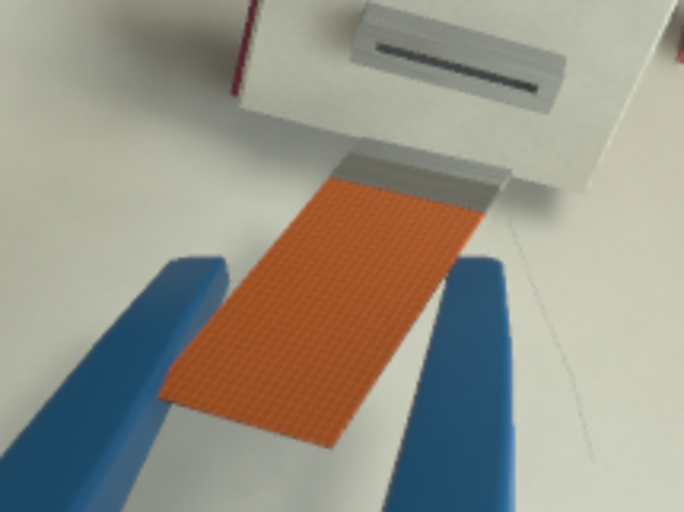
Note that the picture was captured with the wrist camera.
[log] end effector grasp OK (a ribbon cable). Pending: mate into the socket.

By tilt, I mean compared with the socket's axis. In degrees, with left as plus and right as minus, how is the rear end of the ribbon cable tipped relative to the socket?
+18°

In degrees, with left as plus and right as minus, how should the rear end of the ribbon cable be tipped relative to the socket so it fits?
-18°

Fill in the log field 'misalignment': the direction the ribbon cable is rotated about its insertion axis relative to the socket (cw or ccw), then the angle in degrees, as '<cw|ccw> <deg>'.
ccw 20

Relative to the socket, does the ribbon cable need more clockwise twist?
Yes.

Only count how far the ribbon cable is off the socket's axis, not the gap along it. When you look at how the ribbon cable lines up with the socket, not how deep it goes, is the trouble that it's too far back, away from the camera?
Yes

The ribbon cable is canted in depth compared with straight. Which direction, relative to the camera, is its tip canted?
Away from the camera

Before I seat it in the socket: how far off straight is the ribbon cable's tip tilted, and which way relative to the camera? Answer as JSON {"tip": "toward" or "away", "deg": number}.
{"tip": "away", "deg": 2}
